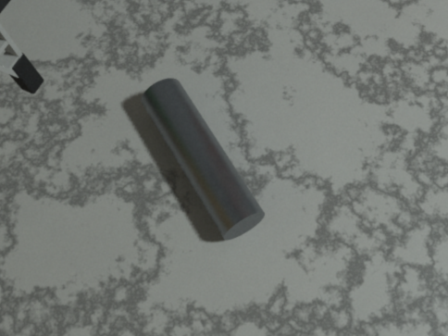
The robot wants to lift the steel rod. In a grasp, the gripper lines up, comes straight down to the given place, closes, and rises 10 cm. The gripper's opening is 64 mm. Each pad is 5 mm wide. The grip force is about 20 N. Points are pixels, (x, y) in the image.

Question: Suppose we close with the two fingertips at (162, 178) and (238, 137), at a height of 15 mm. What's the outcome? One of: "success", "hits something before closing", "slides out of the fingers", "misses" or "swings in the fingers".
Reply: success
